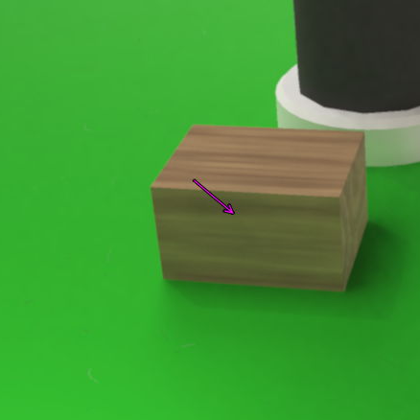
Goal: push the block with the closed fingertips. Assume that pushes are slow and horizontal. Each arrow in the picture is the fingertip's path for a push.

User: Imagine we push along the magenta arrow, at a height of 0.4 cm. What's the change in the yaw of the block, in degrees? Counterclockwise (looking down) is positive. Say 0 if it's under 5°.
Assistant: 8
